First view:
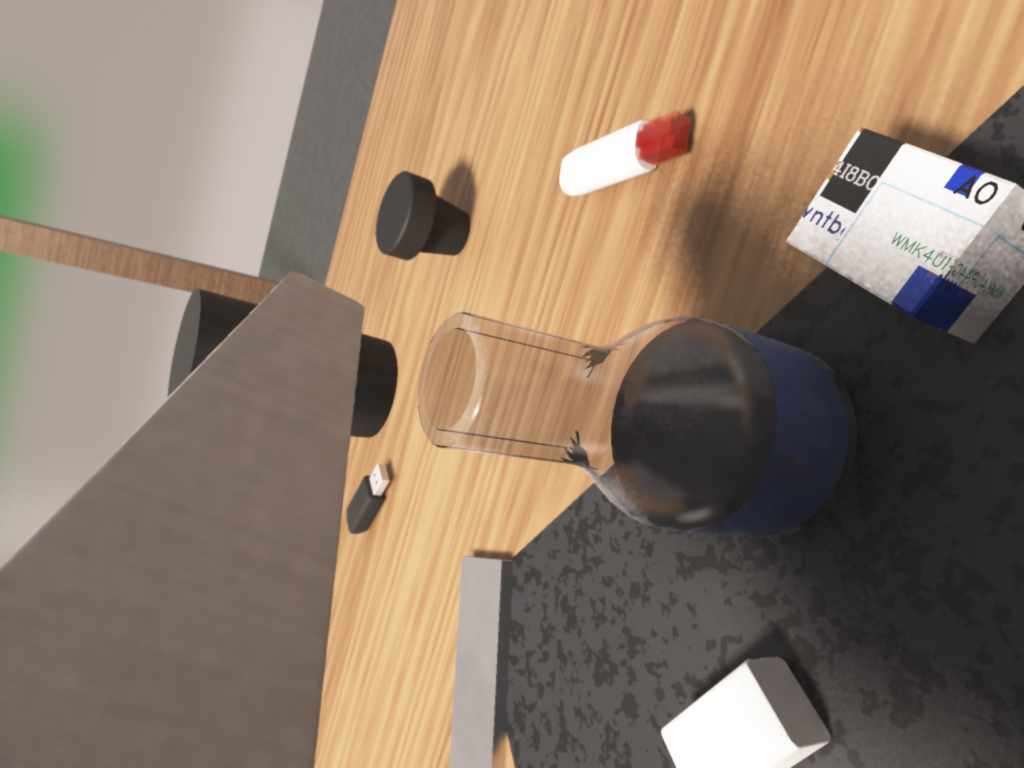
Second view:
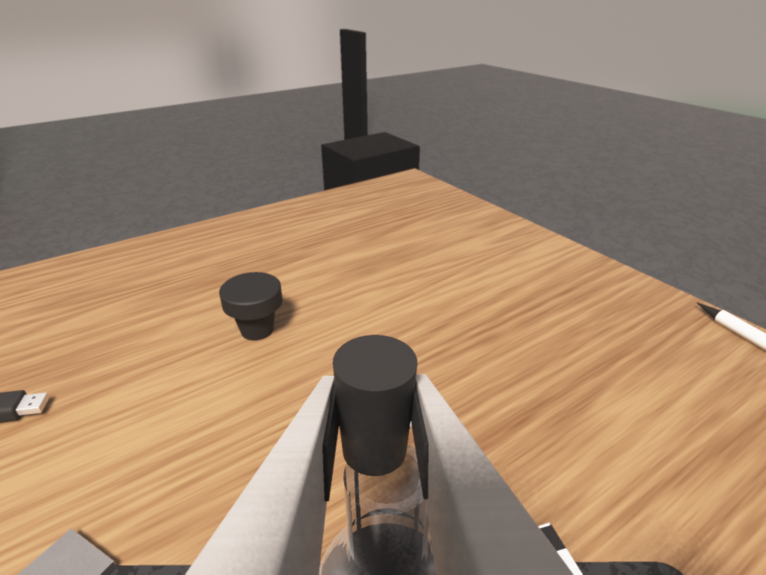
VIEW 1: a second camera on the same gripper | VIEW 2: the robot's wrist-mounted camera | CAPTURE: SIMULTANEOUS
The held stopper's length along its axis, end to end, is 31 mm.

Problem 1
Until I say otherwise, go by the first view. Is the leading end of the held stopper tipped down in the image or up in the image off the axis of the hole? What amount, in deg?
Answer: down, 1°
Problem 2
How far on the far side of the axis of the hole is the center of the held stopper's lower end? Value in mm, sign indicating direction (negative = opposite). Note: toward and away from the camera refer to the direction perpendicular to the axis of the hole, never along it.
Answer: 1
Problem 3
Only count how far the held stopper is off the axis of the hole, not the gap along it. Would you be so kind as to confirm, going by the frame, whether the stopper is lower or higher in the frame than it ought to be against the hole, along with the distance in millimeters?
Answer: Lower, 4 mm
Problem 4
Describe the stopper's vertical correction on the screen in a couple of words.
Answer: Move it up
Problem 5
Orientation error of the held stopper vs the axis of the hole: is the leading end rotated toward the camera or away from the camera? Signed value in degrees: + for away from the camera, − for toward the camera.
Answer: 1
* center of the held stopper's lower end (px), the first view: [375, 388]
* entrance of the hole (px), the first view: [448, 379]
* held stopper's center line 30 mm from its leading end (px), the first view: [190, 355]
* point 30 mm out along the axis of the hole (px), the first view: [284, 347]
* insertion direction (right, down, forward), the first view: [0.82, 0.16, 0.54]
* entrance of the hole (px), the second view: [387, 473]
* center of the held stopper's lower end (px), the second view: [374, 448]
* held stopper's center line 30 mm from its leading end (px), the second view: [375, 364]
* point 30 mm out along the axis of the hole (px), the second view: [387, 398]
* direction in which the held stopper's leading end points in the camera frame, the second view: [-0.01, 0.84, 0.54]
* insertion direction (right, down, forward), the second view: [0.00, 0.84, 0.54]
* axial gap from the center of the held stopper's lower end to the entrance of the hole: 13 mm
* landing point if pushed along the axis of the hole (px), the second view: [375, 480]
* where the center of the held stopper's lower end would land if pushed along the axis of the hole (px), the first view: [441, 399]
